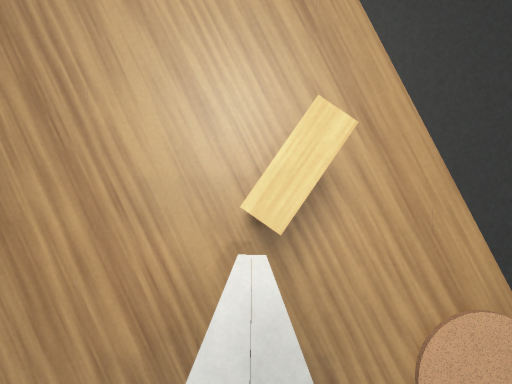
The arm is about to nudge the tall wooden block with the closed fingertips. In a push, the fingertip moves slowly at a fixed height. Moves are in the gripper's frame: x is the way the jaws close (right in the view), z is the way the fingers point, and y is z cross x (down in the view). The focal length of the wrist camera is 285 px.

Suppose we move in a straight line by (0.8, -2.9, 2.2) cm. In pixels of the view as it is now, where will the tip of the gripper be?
(270, 191)

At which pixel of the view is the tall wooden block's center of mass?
(289, 173)

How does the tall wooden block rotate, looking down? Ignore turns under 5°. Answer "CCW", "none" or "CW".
CW

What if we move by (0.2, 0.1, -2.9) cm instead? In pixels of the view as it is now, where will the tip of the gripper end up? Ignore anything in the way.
(256, 322)

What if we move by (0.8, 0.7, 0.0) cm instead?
(267, 275)

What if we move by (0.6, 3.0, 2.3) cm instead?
(260, 270)

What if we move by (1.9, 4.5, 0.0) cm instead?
(283, 319)

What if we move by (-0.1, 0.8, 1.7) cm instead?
(250, 251)

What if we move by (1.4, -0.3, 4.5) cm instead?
(275, 205)

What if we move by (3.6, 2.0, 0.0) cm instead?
(320, 292)

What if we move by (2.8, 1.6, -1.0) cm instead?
(308, 304)
